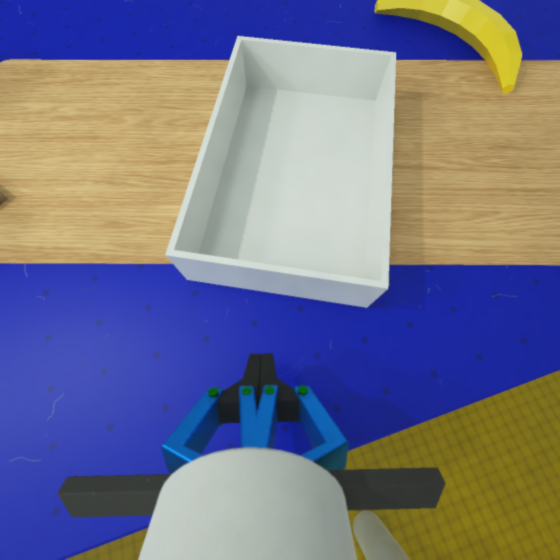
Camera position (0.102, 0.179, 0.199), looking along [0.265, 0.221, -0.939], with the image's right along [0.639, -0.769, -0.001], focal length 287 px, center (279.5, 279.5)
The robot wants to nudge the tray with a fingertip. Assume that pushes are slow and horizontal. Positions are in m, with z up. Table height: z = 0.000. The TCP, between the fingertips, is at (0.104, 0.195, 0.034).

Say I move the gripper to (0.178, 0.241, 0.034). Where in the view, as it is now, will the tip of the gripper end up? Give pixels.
(283, 226)

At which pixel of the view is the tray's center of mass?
(296, 167)

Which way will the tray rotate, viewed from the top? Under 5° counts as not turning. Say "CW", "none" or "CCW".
none
